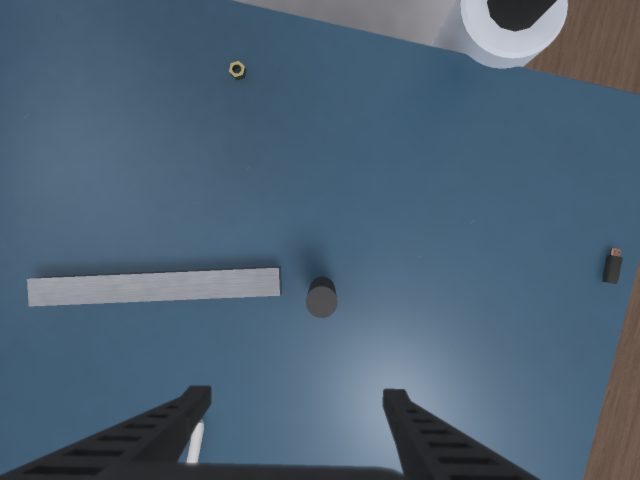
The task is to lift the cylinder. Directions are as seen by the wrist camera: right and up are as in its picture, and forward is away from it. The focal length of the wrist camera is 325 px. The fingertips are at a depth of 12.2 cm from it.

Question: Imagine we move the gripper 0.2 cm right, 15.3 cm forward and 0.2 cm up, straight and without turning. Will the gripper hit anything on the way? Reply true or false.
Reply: false

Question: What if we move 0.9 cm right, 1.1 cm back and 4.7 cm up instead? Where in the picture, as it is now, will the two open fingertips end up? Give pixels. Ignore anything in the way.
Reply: (228, 272) and (416, 274)
